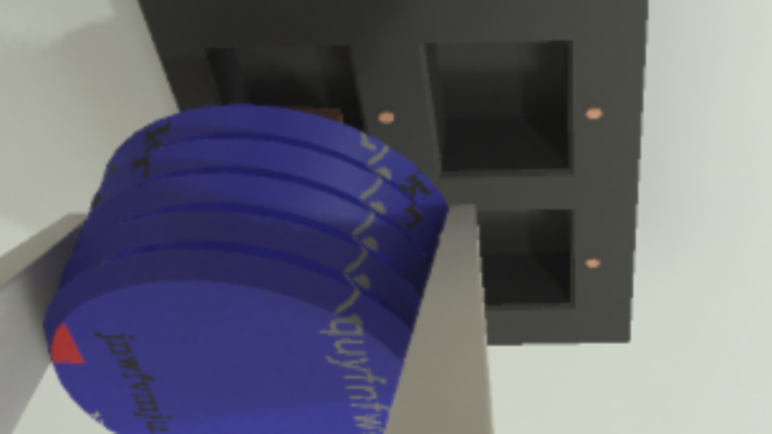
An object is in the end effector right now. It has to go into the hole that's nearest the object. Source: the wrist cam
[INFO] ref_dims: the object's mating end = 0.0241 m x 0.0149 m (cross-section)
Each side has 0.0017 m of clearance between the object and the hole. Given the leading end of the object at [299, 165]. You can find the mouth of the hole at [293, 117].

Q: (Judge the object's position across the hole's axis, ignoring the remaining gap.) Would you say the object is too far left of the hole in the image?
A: No
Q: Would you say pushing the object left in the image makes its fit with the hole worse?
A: No
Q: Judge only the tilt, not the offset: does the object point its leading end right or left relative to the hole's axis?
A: right
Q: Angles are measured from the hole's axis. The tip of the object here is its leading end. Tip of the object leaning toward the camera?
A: No
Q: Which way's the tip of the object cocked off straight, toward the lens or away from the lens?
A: Away
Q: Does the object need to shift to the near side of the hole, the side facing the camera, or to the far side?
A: near
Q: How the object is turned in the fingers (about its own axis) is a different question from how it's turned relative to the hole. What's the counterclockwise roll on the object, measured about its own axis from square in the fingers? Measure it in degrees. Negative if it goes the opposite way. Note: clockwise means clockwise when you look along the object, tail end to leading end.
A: 0
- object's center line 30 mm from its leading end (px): [244, 365]
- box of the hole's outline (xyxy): [202, 48, 373, 179]
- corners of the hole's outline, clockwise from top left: [202, 51], [346, 48], [373, 176], [245, 179]
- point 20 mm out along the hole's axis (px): [271, 243]
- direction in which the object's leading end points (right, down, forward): [0.05, -0.69, 0.72]
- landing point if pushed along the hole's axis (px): [305, 126]
